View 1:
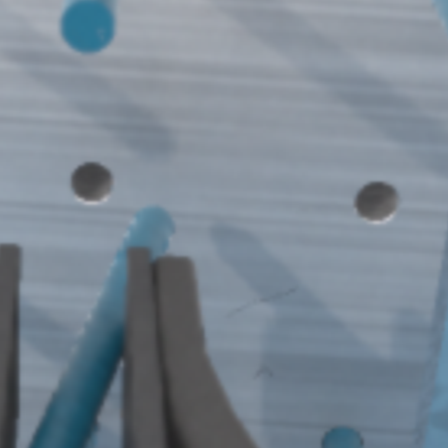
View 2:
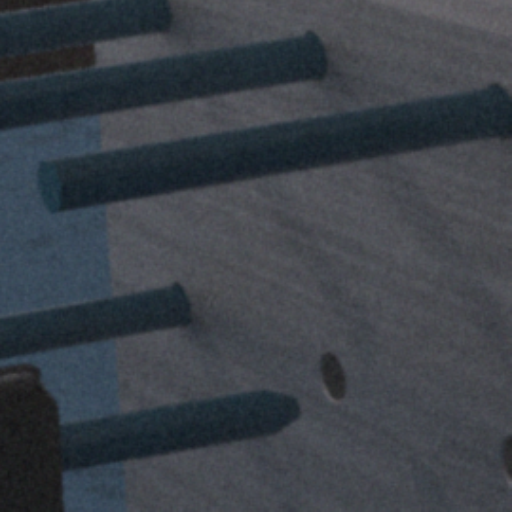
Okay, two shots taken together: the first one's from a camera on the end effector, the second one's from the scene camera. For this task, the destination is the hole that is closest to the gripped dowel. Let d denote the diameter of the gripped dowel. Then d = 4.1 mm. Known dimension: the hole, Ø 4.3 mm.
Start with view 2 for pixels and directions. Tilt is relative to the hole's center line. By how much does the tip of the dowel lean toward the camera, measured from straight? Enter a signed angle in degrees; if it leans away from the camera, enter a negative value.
10°
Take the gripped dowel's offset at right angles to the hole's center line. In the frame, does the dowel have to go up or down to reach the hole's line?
It has to go up in the frame.
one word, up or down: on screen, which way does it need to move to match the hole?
up
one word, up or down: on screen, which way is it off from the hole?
down
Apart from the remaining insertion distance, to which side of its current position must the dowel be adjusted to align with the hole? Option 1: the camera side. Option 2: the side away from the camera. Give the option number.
2
